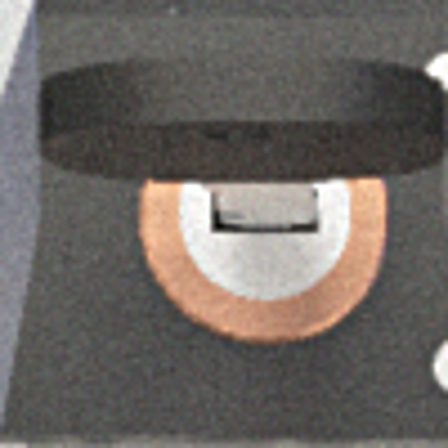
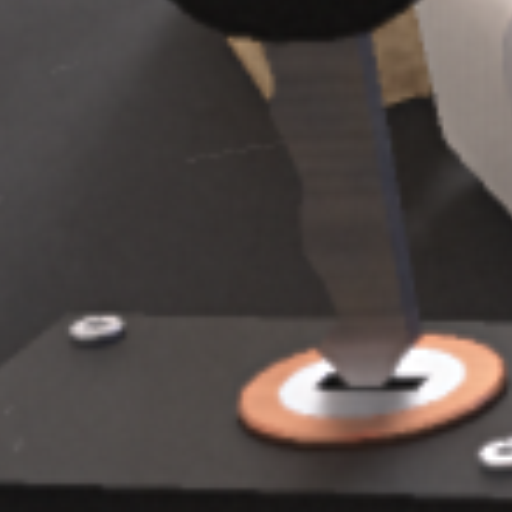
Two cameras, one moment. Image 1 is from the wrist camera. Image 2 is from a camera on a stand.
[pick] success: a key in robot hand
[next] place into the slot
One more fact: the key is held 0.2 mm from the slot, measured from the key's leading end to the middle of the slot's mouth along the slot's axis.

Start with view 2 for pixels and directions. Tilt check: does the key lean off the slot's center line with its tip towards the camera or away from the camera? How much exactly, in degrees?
towards, 1°
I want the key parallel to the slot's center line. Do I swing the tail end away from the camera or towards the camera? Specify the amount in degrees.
towards, 1°
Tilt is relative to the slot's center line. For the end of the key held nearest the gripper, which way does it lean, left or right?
left
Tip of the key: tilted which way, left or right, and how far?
2° to the right
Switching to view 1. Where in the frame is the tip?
[265, 209]
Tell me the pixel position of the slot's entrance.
[265, 210]
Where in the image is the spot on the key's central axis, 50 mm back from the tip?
[237, 102]
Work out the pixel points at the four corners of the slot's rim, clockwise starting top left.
[211, 188], [318, 188], [319, 232], [211, 232]
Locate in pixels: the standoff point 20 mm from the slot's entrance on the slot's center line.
[267, 174]
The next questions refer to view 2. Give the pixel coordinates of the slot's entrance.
[372, 382]
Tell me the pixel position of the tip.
[372, 380]
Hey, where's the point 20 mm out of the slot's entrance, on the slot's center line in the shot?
[342, 142]
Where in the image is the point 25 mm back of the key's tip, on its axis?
[321, 79]
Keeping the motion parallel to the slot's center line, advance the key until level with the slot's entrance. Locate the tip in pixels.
[373, 382]
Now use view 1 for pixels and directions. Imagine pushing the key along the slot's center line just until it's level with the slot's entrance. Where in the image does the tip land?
[265, 209]
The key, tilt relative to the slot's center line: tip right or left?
right
